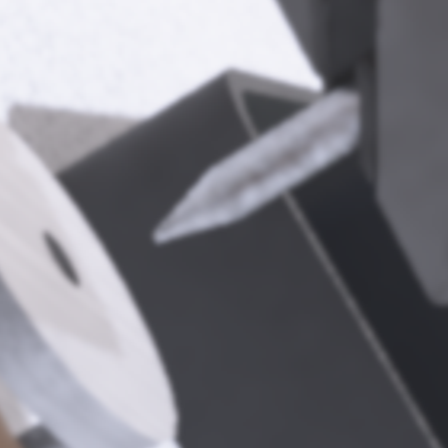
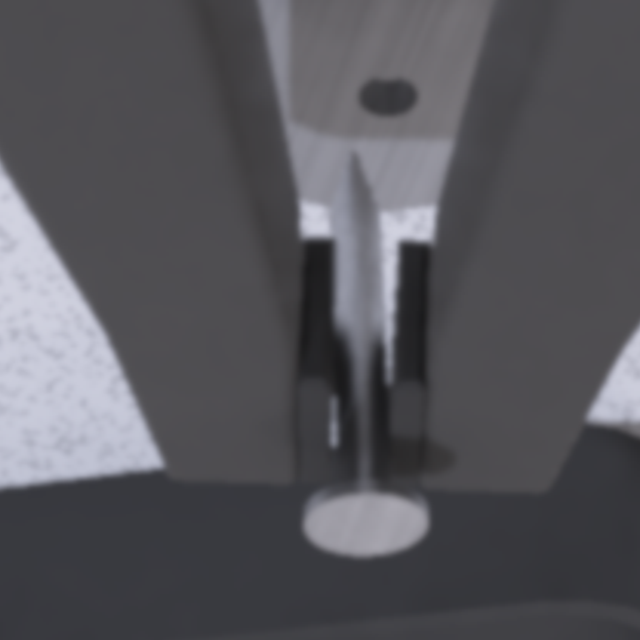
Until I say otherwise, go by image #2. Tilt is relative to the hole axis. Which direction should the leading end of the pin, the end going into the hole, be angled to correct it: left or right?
right
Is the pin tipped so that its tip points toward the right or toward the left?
Its tip points toward the left.
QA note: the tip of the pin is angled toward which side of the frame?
Left
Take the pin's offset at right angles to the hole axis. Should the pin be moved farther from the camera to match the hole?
Yes
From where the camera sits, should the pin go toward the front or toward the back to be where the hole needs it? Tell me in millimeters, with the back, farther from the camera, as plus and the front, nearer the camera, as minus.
+1.2 mm
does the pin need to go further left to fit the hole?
no
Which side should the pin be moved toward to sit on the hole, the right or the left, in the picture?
right
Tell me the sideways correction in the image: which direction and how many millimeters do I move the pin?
Right, 2.4 mm
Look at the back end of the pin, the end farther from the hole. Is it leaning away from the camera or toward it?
Away
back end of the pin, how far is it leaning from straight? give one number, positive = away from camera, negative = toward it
+3°
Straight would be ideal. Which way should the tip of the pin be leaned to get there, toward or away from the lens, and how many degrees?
Away from the lens, 3°
